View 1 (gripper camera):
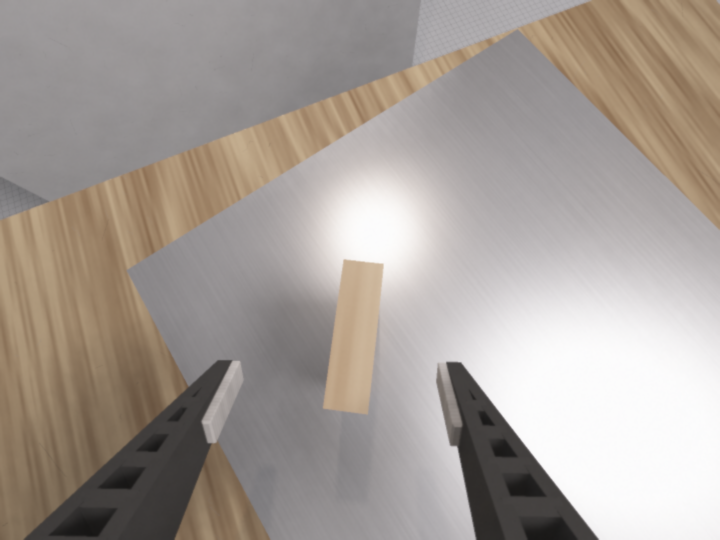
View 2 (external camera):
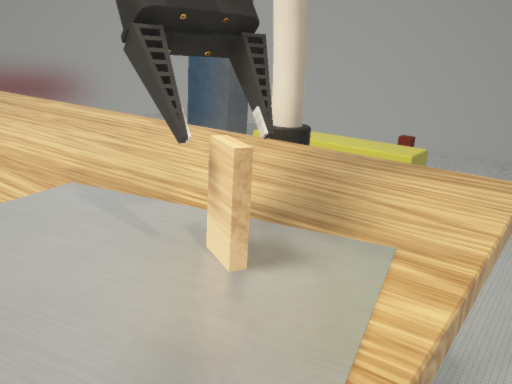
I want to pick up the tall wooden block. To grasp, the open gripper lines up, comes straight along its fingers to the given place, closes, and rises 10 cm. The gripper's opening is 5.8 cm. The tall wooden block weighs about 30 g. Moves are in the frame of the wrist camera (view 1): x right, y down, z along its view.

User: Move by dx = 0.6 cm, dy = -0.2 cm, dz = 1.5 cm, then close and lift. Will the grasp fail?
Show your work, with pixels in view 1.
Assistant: Open fingertips: (273, 353) and (444, 354)
Their height above the table: 7.0 cm
Way in: clear.
The fingers overlap it by 2.2 cm from their tips.
Width at the pads: 1.4 cm
Once gripped, the pads press on it head-on.
Weight: about 30 g
Center of mass: (359, 341)
The pads can hold that.
Answer: No.
